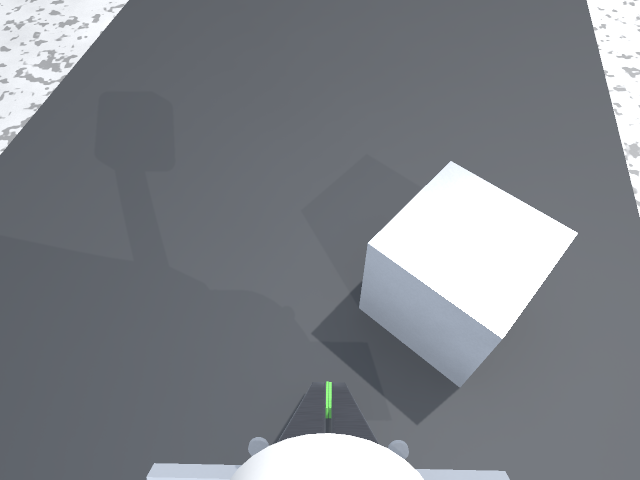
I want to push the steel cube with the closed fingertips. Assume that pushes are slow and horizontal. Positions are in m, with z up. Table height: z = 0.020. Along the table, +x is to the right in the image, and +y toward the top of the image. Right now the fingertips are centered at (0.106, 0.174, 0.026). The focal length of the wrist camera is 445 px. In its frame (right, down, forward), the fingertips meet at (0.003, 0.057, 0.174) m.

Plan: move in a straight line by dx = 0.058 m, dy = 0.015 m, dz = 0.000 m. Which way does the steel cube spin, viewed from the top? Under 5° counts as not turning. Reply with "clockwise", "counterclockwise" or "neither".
counterclockwise
